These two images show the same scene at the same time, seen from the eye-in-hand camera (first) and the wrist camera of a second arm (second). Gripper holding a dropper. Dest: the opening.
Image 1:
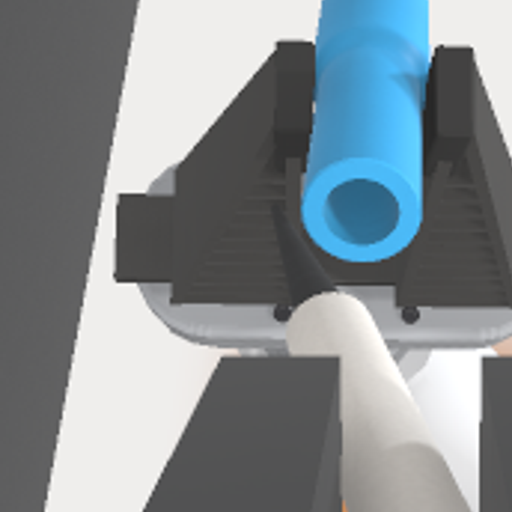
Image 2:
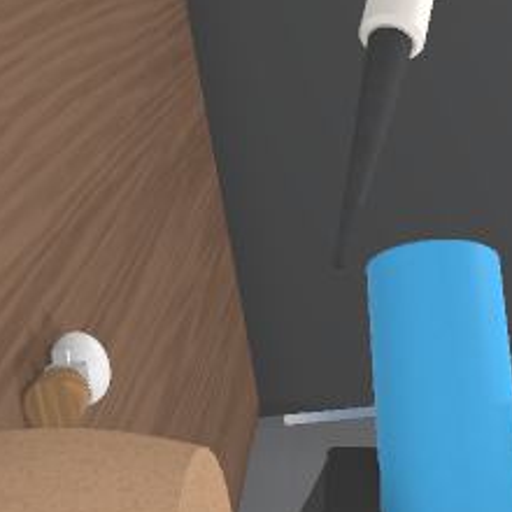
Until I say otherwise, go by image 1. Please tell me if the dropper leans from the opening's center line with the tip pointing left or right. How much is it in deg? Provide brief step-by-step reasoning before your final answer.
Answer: Tip at (275, 208)
50 mm back along its center line: (342, 361)
If it were straight, that would be at (236, 421)
The difference has a component of 97.1 px right
At about 8.62 px/mm, that's 97.1 / 8.62 = 11.3 mm
Its tail end leans asin(11.3 / 50) = 13° that way, so its tip points left
So: left, 13 deg
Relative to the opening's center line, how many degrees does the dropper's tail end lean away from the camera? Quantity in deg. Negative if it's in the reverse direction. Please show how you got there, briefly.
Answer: Tip at (275, 208)
50 mm back along its center line: (342, 361)
If it were straight, that would be at (236, 421)
The difference has a component of 60.6 px closer to the camera
At about 6.73 px/mm, that's 60.6 / 6.73 = 9.0 mm
Its tail end leans asin(9.0 / 50) = 10° that way, so its tip points farther from the camera
So: -10
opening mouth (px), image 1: (361, 212)
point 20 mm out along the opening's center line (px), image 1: (356, 285)
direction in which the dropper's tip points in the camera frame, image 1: [-0.25, -0.41, 0.88]
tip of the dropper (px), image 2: (338, 265)
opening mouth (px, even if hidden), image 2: (432, 262)
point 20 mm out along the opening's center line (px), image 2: (421, 133)
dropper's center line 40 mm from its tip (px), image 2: (388, 49)
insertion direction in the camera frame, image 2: [0.07, 0.92, -0.39]
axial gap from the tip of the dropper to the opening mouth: 0.4 mm
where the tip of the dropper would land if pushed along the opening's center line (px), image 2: (338, 267)
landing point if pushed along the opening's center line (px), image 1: (275, 207)
